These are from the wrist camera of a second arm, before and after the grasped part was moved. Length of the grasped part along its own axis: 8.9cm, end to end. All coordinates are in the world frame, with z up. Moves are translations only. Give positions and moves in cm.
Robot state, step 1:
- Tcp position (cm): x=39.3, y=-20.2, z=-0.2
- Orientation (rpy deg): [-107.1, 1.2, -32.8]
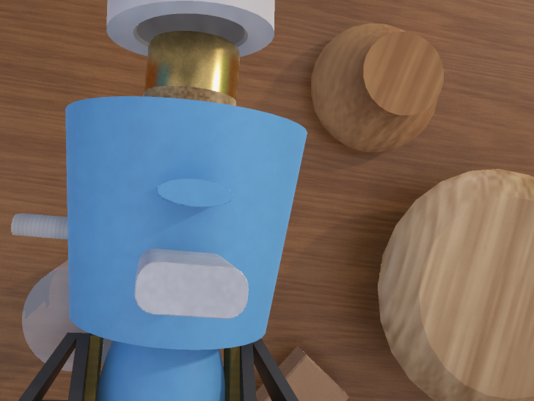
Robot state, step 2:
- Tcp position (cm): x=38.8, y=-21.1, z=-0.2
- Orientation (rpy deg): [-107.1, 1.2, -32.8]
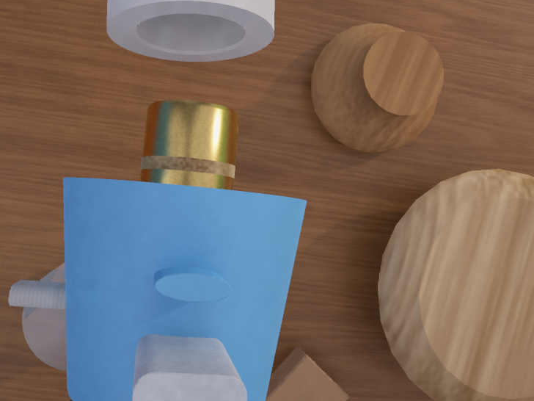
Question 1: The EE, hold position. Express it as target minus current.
x=0.0, y=0.0, z=0.0
